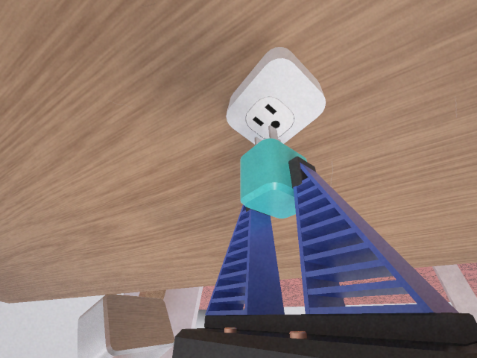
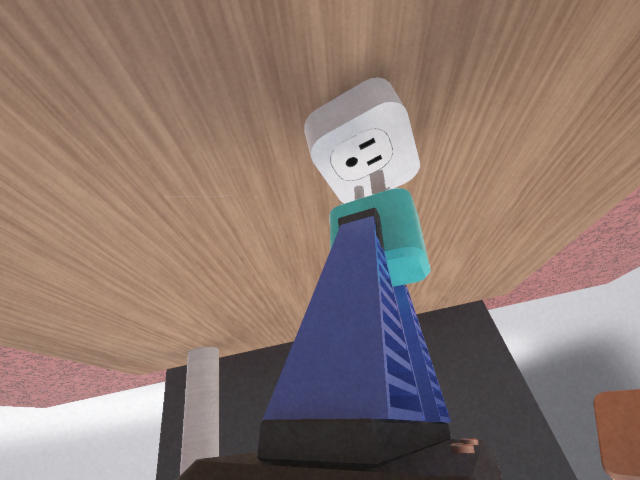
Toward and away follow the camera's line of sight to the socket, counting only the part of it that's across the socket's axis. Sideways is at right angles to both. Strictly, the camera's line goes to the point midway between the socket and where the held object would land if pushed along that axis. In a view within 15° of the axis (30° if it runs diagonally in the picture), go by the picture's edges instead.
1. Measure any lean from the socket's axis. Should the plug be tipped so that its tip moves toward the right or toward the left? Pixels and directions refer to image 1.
Its tip should move toward the right.
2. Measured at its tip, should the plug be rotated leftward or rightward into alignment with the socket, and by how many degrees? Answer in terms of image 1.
Rightward, 4°
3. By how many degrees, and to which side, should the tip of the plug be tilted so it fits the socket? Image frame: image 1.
4° to the right
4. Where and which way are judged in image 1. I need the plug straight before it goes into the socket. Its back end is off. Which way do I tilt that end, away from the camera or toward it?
Toward the camera.
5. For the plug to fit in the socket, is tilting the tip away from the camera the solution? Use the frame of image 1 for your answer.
Yes
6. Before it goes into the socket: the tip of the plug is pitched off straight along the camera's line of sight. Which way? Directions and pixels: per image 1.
Toward the lens
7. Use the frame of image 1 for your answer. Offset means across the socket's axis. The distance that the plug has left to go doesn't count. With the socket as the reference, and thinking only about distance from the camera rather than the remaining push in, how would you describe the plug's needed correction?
Closer to the camera
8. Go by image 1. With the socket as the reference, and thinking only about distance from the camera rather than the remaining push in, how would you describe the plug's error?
Further from the camera than the target
